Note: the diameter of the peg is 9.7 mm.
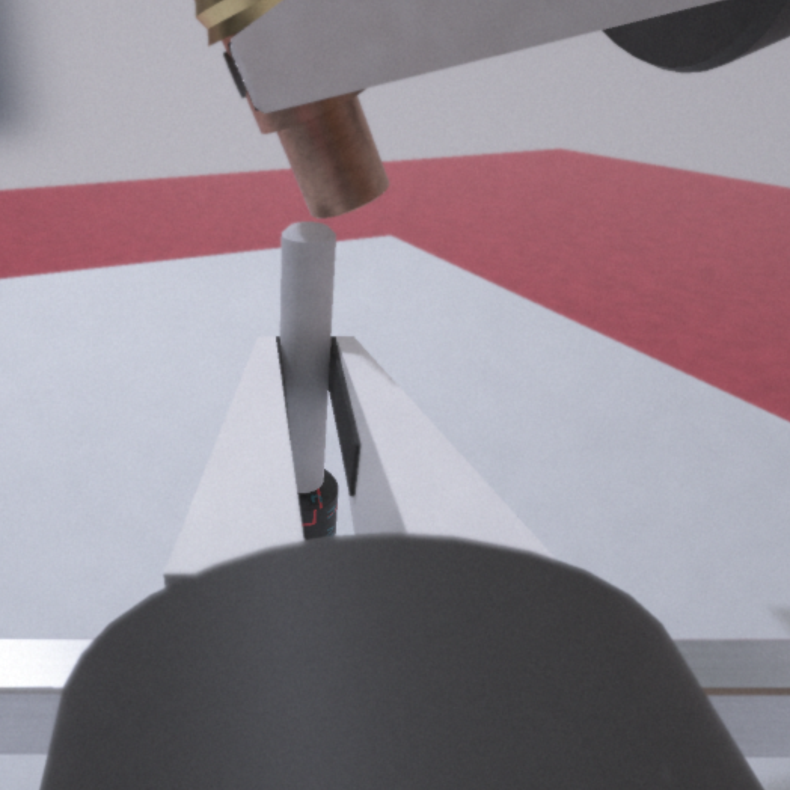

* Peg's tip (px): [309, 227]
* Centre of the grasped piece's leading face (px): [349, 199]
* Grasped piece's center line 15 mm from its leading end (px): [319, 122]
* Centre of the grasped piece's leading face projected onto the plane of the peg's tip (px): [348, 218]
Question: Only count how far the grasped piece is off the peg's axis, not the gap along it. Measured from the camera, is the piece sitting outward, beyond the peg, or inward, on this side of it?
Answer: Outward
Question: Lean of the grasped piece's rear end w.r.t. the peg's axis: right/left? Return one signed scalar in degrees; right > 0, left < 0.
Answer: -24
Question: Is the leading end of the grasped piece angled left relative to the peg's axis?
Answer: No
